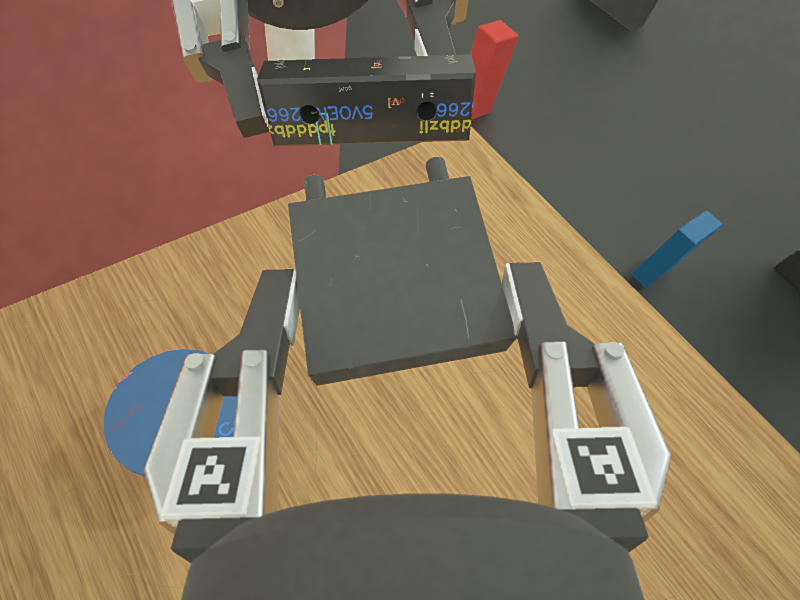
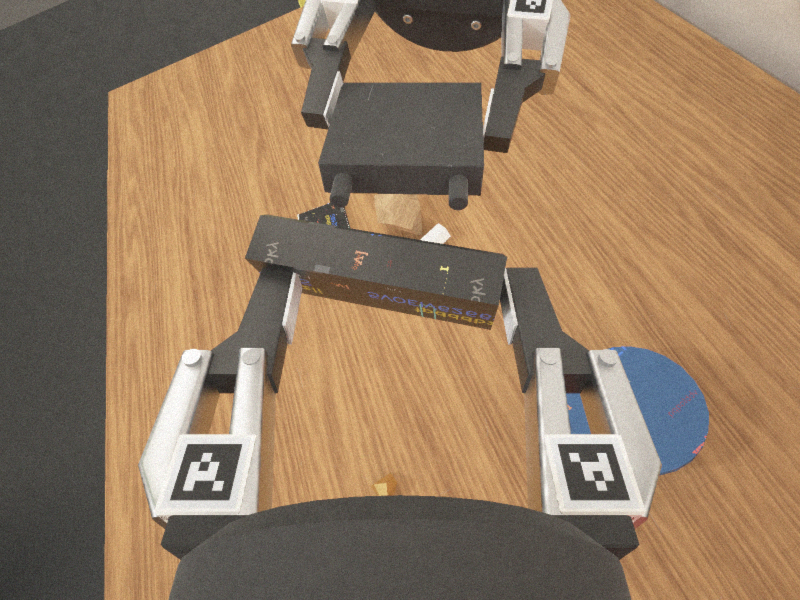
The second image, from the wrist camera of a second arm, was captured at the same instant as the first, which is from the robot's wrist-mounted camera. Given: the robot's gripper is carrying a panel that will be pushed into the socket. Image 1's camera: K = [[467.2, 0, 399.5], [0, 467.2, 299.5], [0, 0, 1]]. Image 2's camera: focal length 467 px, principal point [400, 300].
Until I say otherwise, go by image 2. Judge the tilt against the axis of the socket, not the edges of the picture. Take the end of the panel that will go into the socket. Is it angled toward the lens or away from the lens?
Toward the lens
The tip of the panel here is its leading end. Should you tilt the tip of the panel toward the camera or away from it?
away
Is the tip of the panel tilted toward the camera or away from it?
toward
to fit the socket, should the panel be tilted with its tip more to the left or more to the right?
left
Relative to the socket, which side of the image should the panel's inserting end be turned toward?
Left
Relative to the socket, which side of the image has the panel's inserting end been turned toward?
Right
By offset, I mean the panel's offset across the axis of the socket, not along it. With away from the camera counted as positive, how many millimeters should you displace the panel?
-9.4 mm
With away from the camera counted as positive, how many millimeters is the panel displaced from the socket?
9.4 mm
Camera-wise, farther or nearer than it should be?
Farther
